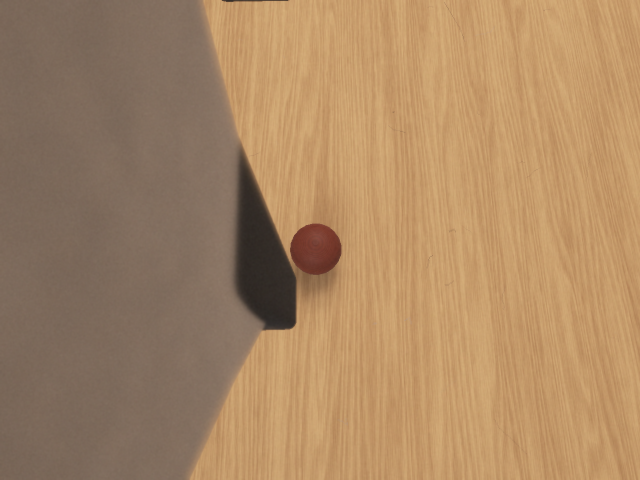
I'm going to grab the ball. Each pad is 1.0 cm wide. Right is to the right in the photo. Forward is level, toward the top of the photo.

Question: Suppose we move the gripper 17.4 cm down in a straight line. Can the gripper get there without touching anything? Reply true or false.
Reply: false
